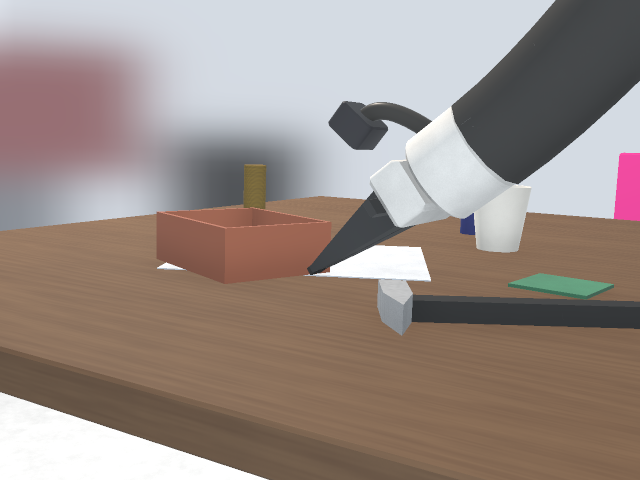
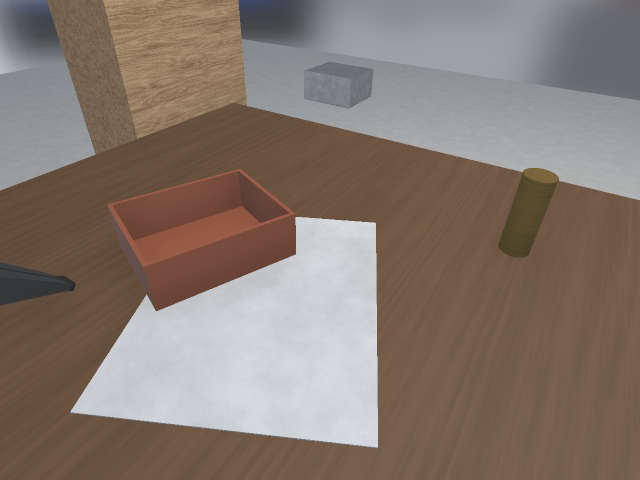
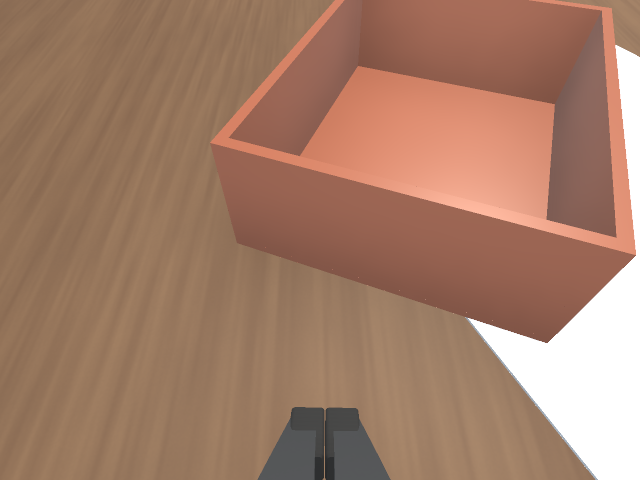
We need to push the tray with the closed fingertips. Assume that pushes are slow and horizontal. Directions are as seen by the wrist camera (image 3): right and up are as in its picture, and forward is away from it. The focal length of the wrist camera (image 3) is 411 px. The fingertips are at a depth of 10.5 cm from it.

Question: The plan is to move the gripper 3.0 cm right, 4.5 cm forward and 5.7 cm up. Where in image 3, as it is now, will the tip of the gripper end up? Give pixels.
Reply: (405, 208)

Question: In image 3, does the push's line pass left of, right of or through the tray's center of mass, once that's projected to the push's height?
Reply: Through it

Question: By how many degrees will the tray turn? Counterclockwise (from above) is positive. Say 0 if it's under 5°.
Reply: 0
